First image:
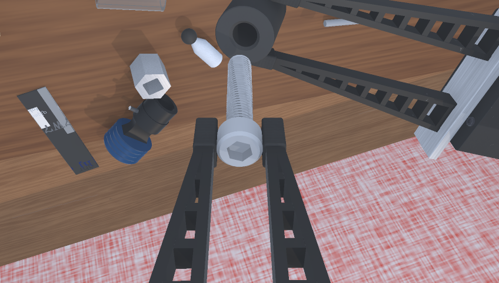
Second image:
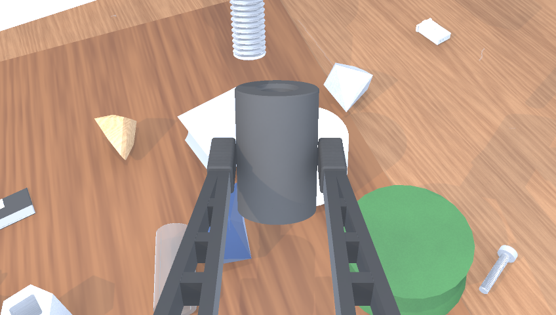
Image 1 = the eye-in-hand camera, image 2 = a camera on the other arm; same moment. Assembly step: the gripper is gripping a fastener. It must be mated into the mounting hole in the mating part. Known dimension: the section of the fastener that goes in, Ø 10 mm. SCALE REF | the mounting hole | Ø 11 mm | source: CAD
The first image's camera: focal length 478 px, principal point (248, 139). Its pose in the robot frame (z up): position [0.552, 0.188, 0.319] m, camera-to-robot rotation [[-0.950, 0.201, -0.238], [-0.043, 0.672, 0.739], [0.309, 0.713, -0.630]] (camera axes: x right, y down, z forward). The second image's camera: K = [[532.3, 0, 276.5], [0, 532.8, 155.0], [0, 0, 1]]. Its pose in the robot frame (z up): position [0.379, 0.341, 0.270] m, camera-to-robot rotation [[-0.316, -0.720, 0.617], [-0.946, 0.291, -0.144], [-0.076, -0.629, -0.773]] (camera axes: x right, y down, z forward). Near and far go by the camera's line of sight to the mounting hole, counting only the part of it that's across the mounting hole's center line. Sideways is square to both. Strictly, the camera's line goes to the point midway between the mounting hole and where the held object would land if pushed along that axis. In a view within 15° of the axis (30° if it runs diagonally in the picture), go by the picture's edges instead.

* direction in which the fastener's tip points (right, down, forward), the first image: [-0.01, -0.63, 0.78]
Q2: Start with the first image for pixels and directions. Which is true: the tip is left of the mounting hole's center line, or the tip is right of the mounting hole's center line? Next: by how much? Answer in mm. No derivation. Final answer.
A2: right, 4 mm
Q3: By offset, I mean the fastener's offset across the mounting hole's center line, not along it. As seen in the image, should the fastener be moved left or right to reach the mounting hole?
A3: Left
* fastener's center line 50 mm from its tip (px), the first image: (239, 137)
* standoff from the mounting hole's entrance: 11 mm
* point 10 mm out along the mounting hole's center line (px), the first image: (239, 44)
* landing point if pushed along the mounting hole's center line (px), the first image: (244, 54)
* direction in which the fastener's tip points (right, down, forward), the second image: [0.02, 0.85, 0.52]
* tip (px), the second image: (249, 54)
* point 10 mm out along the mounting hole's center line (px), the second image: (276, 54)
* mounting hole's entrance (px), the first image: (244, 36)
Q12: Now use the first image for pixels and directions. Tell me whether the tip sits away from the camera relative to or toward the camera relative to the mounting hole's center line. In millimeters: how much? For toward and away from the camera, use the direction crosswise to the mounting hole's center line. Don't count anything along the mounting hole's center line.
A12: away, 8 mm
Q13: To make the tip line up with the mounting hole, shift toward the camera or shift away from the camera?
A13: toward
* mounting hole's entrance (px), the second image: (276, 87)
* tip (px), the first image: (239, 64)
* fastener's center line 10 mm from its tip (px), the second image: (248, 21)
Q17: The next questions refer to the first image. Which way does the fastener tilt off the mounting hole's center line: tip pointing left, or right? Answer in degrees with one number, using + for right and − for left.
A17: -13
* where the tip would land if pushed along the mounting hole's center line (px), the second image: (250, 89)
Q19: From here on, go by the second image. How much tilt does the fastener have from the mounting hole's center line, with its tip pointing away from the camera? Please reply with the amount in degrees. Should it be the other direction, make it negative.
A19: 13
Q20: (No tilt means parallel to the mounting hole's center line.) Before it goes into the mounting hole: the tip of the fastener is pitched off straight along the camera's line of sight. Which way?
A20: Away from the lens
